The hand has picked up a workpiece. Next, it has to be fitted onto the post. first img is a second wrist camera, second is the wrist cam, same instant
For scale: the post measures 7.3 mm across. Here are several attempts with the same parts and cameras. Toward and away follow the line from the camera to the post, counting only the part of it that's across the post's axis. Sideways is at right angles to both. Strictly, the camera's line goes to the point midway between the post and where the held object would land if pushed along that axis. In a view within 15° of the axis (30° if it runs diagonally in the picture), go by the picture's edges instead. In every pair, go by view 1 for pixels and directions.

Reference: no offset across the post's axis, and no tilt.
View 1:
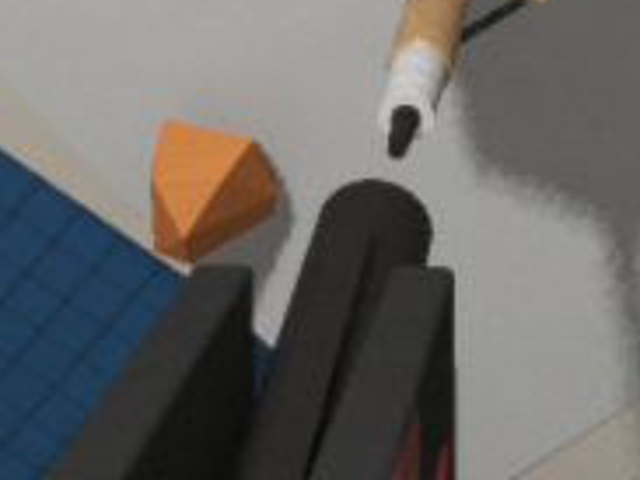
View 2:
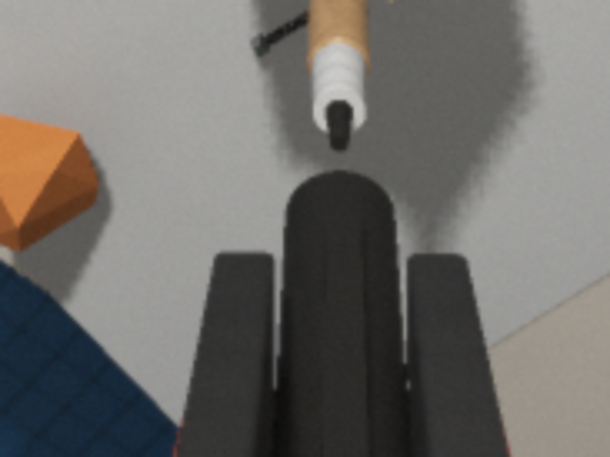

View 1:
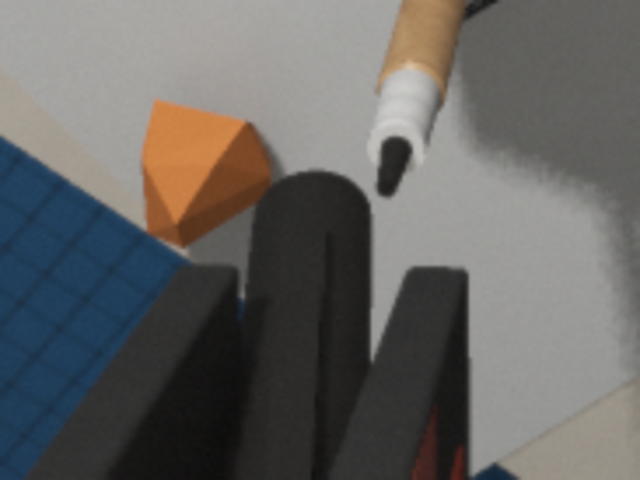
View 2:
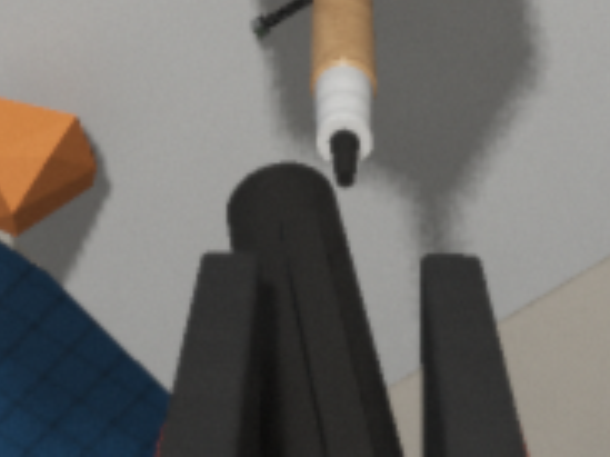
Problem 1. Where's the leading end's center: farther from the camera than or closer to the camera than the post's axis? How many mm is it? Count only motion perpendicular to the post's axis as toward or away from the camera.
Farther, 2 mm

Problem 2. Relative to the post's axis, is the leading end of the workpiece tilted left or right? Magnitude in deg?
Left, 10°
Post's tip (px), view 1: x=386, y=189
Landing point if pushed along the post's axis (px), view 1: x=321, y=190

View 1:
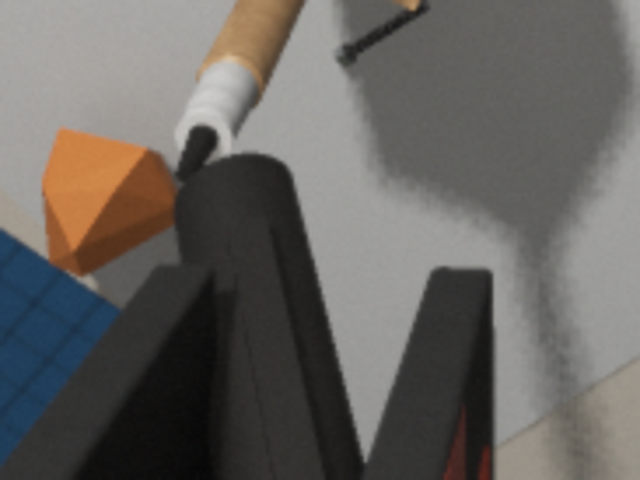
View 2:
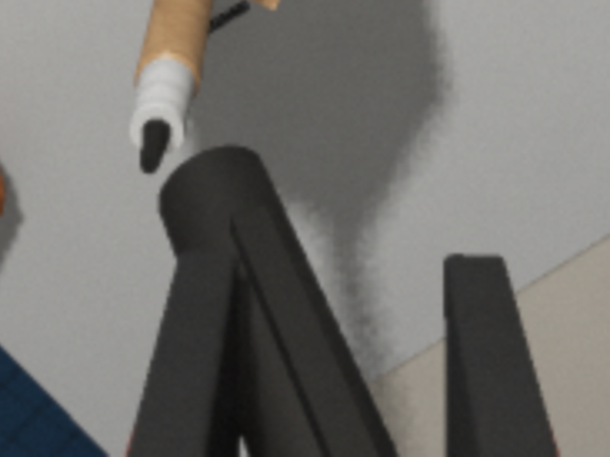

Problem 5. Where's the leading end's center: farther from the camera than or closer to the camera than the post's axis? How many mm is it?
Closer, 7 mm

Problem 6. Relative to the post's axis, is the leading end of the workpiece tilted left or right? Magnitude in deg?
Left, 27°
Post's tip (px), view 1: x=185, y=174
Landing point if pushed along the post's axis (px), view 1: x=254, y=148

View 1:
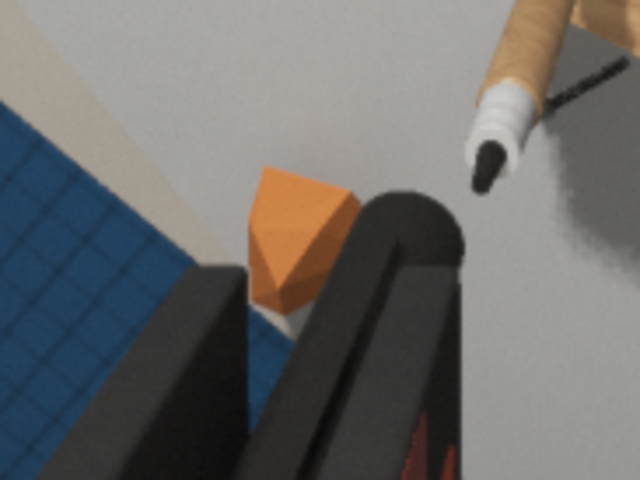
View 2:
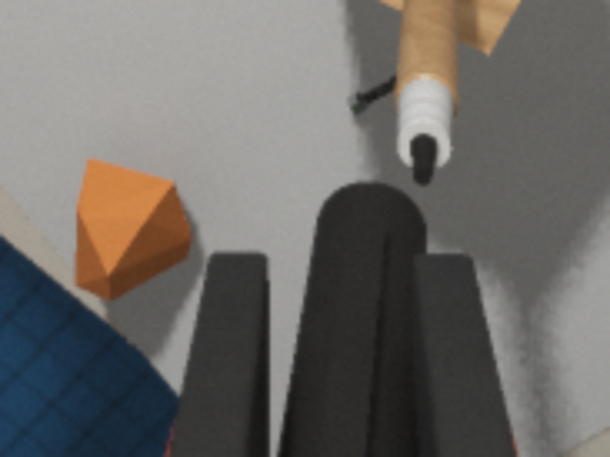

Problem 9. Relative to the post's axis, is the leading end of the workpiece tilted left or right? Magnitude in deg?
0°
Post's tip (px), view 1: x=480, y=186
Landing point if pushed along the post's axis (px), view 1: x=434, y=179

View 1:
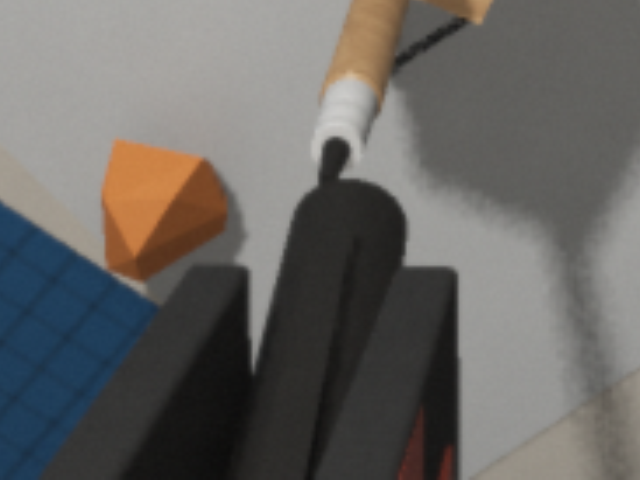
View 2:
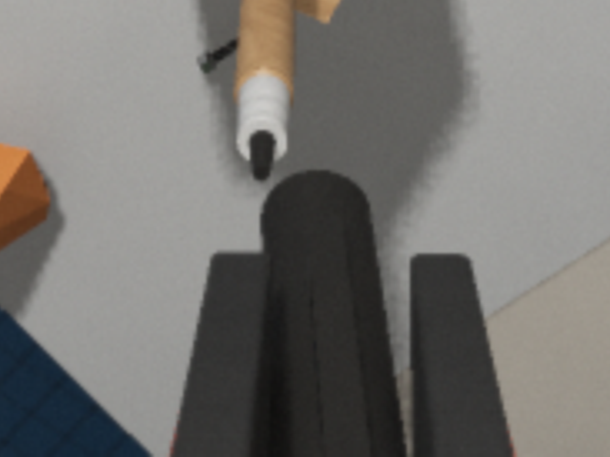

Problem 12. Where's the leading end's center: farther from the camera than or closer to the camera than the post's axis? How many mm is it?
Closer, 10 mm

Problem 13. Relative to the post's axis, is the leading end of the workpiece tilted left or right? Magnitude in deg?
Left, 3°
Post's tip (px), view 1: x=326, y=182
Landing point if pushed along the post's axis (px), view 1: x=377, y=119
